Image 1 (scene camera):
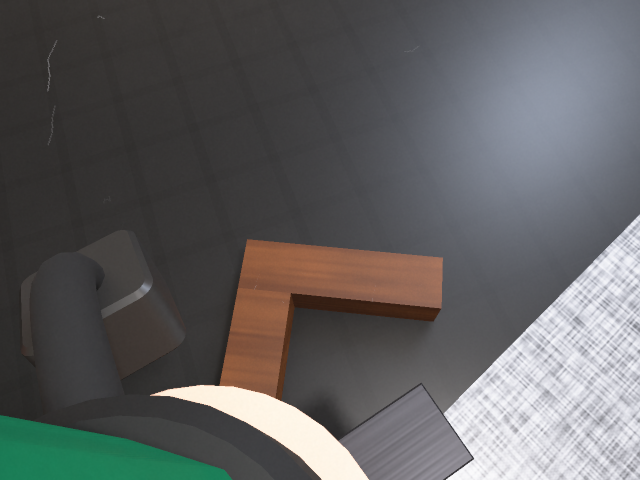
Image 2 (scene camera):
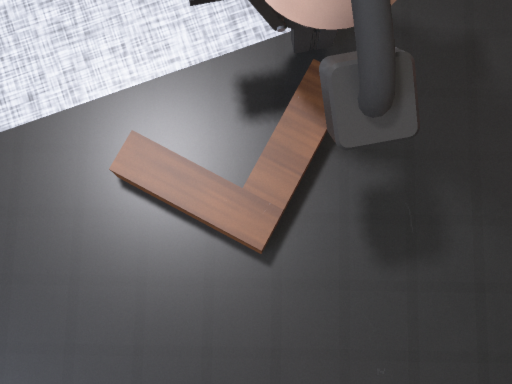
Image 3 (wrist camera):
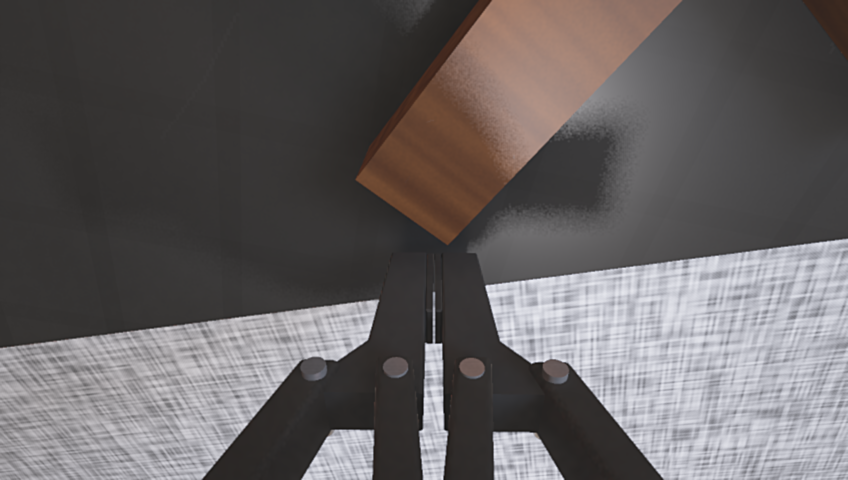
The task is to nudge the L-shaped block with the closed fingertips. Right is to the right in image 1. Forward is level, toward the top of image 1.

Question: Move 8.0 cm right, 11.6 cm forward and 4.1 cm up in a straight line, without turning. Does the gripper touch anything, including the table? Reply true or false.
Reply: false
